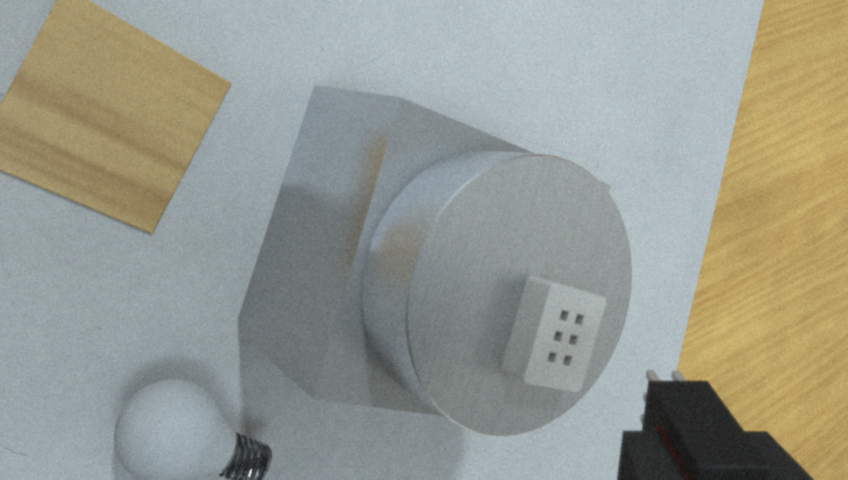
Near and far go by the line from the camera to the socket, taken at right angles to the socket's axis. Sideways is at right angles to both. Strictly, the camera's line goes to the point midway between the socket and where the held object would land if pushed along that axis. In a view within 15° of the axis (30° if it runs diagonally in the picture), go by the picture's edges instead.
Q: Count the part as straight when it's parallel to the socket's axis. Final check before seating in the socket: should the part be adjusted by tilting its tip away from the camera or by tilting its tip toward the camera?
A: It should be adjusted by tilting its tip 24° toward the camera.

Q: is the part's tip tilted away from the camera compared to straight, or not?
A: yes

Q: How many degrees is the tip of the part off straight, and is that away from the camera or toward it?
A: 24°, away from the camera

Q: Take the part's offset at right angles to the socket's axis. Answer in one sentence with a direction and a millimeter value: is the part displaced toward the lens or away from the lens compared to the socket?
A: It is displaced 2 mm away from the lens.

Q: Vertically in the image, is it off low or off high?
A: Low

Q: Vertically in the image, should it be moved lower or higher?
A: Higher

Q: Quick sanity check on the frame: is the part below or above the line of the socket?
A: Below

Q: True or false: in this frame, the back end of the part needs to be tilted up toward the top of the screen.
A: True

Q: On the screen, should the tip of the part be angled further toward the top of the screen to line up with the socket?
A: No

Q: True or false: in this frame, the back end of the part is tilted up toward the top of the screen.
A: False

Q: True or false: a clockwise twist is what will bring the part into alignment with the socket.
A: True
